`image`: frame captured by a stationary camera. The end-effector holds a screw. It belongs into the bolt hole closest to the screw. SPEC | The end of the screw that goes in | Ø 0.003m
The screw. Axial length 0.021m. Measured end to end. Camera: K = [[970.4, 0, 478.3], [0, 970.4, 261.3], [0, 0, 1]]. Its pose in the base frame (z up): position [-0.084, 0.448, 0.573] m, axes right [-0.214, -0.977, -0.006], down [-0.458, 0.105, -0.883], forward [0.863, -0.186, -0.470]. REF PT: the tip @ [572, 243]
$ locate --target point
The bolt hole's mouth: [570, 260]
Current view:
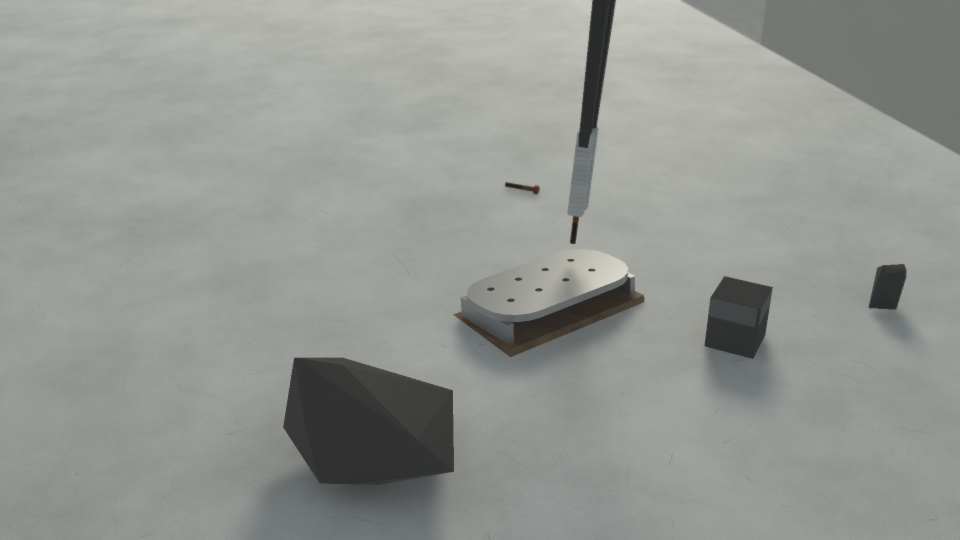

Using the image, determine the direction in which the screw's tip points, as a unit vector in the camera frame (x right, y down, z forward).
[-0.09, 0.94, 0.34]

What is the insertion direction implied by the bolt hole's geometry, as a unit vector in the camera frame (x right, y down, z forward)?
[0.05, 0.91, 0.41]

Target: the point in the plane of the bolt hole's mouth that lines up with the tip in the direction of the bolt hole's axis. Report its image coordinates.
[572, 260]

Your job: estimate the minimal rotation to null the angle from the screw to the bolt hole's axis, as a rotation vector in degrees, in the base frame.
[-9, -2, 1]

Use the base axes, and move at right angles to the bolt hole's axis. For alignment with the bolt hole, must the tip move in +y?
Yes

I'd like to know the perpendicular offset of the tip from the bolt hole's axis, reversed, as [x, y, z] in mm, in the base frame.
[0.5, 0.9, -0.1]

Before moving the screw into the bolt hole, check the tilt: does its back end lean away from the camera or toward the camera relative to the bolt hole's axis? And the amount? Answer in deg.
Away, 4.8 degrees

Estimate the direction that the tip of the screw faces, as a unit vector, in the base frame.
[-0.11, 0.12, -0.99]

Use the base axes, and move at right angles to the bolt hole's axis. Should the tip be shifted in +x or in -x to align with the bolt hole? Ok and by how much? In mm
0 mm

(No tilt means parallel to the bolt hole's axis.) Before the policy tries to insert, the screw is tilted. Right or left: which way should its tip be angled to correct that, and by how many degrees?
Right, 7.6 degrees

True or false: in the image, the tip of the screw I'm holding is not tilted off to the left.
False

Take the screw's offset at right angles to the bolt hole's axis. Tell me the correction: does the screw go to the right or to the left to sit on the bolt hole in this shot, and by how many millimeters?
To the left, 1 millimeter

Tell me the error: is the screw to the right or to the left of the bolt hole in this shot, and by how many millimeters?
To the right, 1 millimeter

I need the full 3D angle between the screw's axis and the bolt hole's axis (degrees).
9.0 degrees
